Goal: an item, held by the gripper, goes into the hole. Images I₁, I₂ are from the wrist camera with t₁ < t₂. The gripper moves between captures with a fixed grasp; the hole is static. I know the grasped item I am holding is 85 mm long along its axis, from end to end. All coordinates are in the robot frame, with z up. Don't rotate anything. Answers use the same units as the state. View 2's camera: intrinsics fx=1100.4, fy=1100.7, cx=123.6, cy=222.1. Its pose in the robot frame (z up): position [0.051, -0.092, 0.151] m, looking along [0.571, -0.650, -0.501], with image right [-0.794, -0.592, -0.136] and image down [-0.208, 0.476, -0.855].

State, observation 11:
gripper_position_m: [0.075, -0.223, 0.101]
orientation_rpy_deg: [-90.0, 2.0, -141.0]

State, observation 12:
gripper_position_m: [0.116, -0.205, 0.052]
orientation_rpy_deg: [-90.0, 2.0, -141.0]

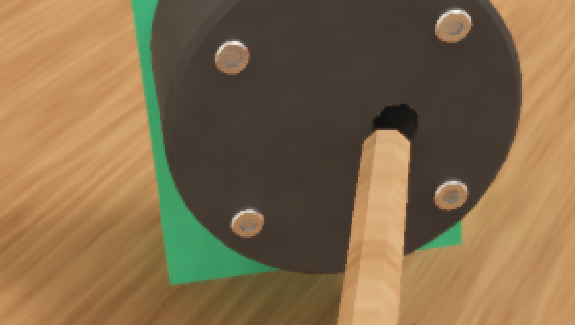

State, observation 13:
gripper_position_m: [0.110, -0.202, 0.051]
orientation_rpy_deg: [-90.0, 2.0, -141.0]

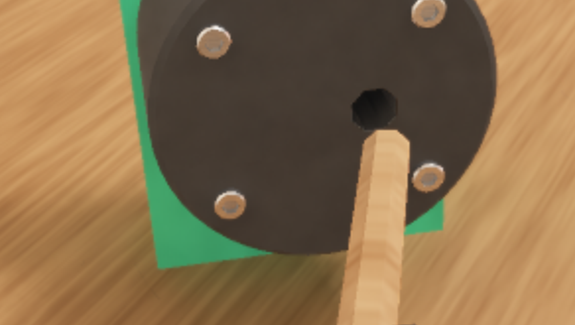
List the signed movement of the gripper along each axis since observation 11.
[0.035, 0.021, -0.050]

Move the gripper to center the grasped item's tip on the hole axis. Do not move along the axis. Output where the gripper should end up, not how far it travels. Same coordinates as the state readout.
[0.110, -0.202, 0.055]
